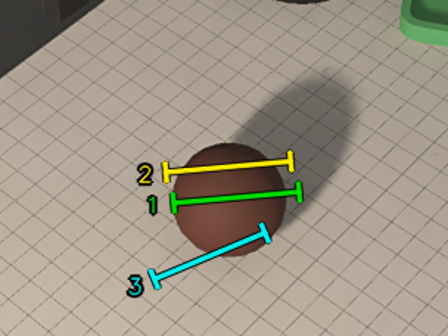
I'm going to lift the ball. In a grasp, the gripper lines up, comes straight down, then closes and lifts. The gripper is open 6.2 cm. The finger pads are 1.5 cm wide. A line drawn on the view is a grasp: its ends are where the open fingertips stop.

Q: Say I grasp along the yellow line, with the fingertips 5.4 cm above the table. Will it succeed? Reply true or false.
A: false
